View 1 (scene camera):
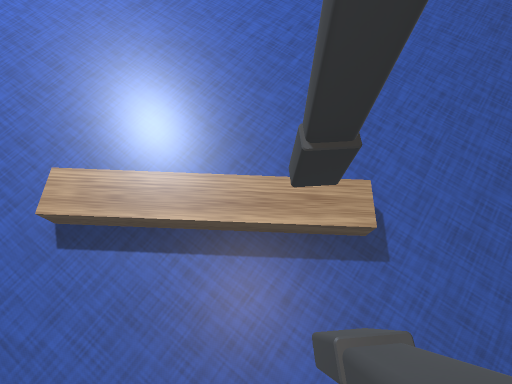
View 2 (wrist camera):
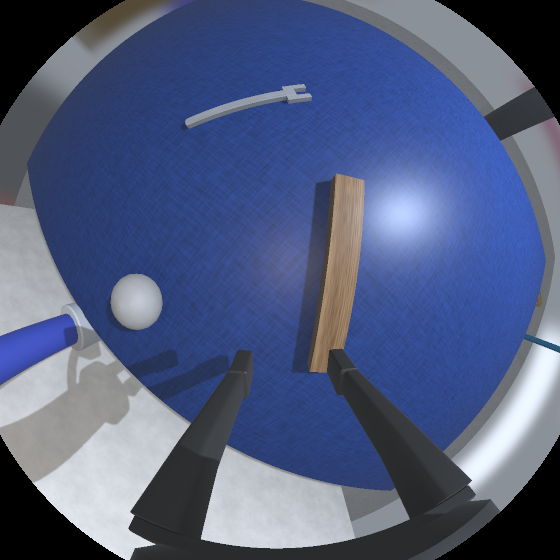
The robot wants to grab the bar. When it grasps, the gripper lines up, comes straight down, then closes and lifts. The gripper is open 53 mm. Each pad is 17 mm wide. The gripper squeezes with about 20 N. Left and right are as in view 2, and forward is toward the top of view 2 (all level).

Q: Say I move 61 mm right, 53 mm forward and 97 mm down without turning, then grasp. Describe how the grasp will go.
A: It's held firmly, and lifts cleanly.

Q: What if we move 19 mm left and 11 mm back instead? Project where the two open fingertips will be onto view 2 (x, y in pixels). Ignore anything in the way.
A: (227, 374) and (300, 376)

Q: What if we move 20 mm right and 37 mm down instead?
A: (280, 342) and (339, 340)

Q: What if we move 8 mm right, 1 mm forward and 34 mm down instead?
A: (267, 342) and (328, 341)

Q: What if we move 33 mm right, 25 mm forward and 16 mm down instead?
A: (299, 321) and (365, 319)

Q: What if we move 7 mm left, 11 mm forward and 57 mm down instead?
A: (251, 323) and (307, 323)

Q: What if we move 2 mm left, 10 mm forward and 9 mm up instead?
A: (247, 355) and (329, 354)

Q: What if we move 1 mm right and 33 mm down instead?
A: (258, 344) and (320, 343)

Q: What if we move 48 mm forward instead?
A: (250, 296) and (332, 296)
